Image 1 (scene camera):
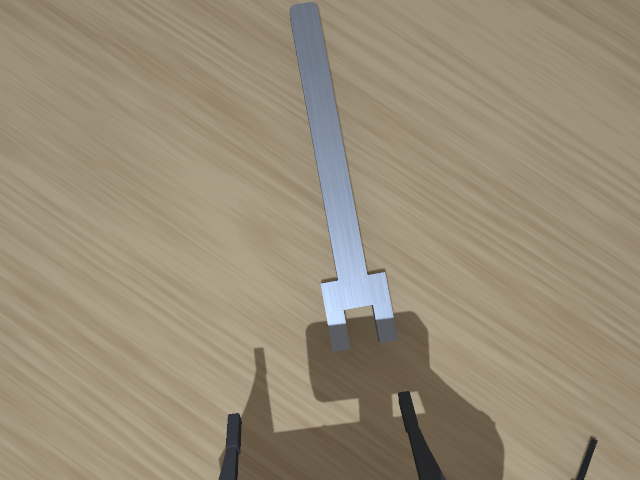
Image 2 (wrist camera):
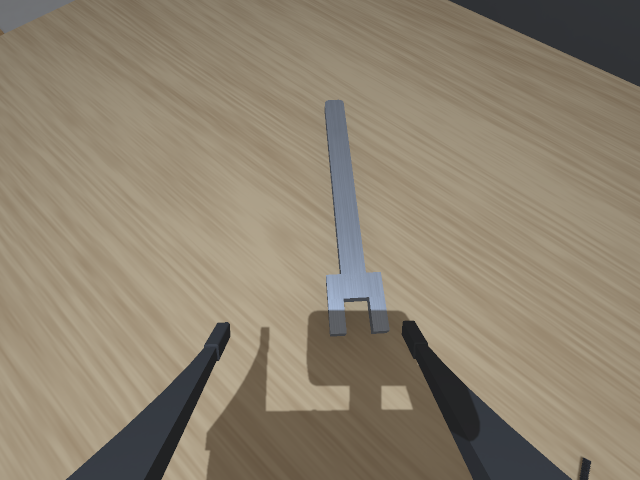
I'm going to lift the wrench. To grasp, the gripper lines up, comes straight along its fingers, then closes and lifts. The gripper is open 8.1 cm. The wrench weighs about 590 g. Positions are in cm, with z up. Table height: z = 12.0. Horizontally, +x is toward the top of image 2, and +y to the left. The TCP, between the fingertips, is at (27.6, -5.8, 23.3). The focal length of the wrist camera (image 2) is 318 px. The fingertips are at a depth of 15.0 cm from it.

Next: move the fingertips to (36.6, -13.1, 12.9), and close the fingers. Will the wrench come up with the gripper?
No

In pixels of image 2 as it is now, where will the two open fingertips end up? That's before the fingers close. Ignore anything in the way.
(353, 246) and (444, 245)

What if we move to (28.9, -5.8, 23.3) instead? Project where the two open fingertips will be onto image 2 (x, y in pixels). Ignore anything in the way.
(231, 301) and (396, 300)

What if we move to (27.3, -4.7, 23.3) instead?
(205, 335) and (378, 334)

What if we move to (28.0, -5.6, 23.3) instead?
(225, 321) and (395, 319)

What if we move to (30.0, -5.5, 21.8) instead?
(235, 289) and (383, 287)

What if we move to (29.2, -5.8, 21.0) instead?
(244, 306) and (388, 305)

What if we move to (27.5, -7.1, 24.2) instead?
(253, 328) and (434, 326)

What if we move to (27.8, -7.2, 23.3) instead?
(258, 324) and (428, 323)

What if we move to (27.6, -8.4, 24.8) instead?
(281, 323) and (468, 322)
